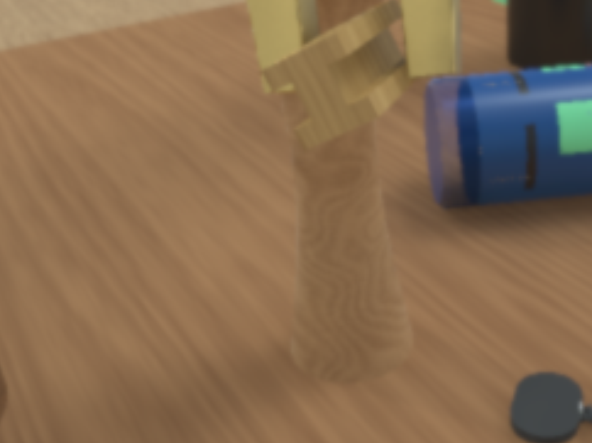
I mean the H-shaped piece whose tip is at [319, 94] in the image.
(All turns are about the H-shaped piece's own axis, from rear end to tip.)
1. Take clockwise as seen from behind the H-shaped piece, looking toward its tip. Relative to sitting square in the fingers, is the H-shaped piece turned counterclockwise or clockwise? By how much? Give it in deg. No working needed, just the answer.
19° clockwise
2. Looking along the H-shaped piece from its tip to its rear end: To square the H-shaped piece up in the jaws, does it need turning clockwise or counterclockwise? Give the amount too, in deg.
19° clockwise
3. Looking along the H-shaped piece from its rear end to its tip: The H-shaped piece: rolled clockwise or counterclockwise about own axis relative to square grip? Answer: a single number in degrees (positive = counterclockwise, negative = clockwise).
-19
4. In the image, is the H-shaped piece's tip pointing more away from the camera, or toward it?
toward
